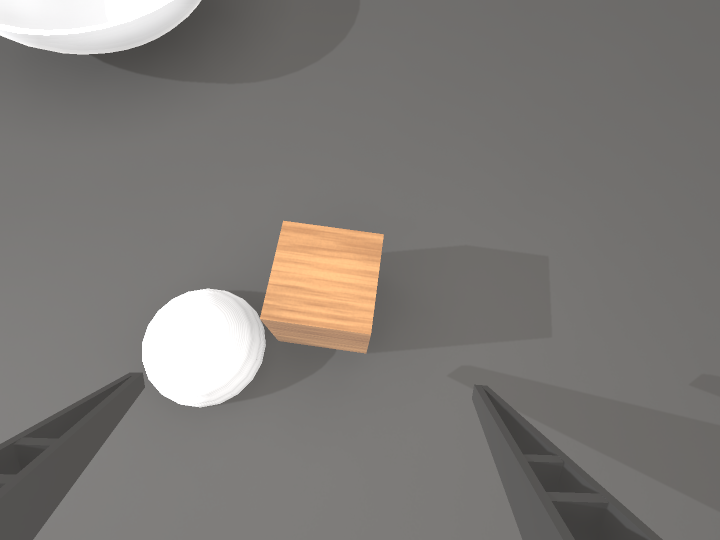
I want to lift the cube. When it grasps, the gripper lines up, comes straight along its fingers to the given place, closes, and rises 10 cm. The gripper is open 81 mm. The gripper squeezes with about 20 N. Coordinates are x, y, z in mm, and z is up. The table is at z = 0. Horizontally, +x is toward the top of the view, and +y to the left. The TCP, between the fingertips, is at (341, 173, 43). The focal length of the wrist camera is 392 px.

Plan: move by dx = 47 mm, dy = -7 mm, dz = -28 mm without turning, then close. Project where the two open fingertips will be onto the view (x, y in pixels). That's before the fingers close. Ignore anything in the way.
(228, 252) and (456, 261)

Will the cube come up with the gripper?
Yes
